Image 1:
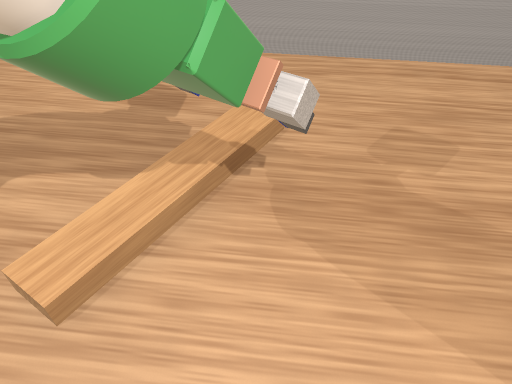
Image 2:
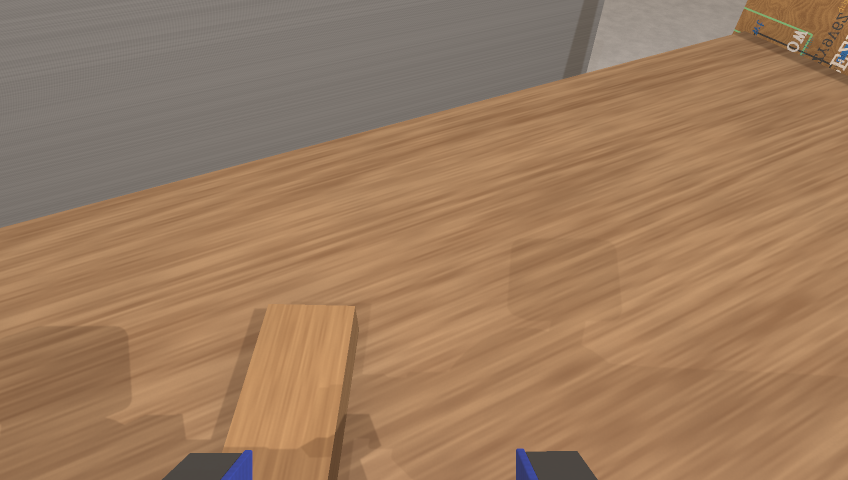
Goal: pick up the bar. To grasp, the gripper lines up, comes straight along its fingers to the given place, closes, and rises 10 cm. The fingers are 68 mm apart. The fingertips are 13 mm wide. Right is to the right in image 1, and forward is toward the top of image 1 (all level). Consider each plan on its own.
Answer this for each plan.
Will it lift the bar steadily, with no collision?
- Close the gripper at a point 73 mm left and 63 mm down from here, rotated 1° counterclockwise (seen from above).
No.
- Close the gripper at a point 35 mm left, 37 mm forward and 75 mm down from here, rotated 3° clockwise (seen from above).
Yes.
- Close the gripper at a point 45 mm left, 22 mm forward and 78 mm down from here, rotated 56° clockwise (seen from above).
No.
